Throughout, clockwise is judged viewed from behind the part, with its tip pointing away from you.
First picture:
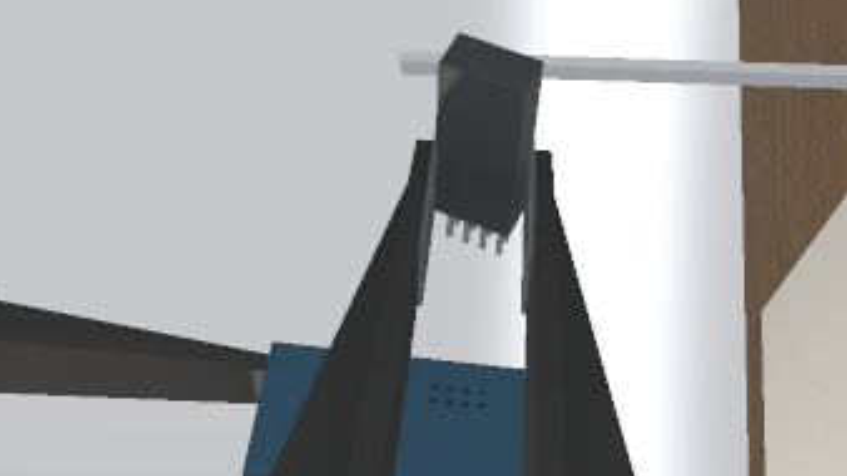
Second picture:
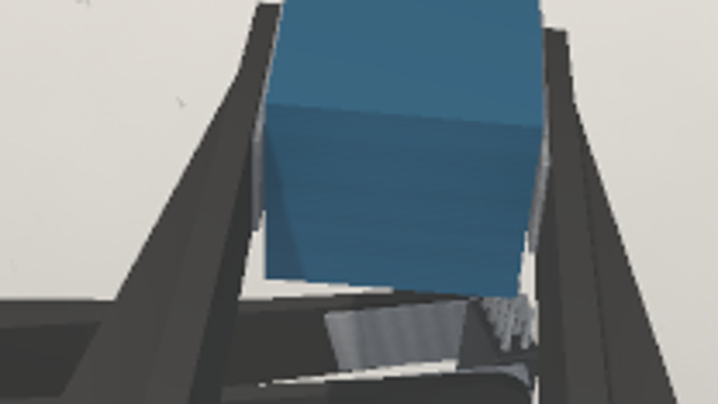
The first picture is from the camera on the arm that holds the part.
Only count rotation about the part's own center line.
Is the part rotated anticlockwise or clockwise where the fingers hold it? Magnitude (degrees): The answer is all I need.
clockwise, 20 degrees

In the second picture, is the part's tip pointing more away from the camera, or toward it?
toward
